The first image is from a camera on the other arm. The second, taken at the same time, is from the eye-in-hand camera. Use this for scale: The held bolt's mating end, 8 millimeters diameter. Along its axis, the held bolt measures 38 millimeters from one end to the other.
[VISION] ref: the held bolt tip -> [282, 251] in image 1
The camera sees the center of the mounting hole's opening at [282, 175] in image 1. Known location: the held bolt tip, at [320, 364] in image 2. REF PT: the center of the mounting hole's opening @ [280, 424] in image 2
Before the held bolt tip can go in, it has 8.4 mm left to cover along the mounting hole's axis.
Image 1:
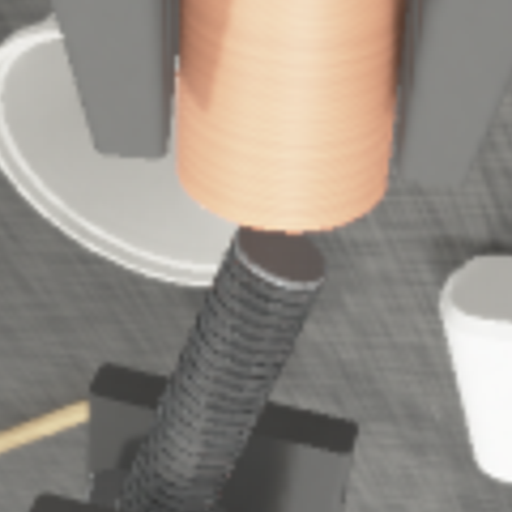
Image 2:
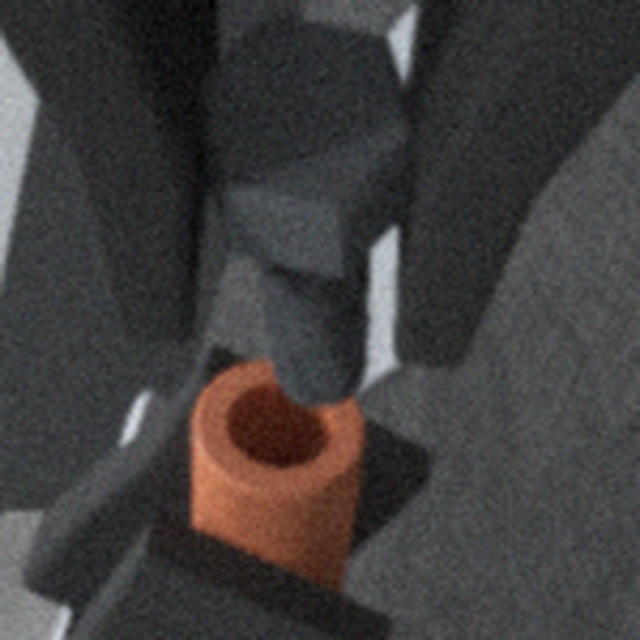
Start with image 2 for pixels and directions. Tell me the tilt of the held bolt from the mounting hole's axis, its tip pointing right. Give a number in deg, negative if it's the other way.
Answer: 4

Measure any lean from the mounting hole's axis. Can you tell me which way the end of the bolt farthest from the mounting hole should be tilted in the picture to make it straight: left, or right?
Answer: Right

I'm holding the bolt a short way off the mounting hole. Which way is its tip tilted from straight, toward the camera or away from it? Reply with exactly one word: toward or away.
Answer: away
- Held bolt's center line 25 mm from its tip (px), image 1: [176, 479]
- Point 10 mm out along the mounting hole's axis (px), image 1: [274, 291]
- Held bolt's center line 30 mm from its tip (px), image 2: [309, 176]
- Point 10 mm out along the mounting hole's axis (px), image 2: [285, 347]
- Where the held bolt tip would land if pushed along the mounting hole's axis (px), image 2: [314, 428]
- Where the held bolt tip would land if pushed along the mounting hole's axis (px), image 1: [289, 154]
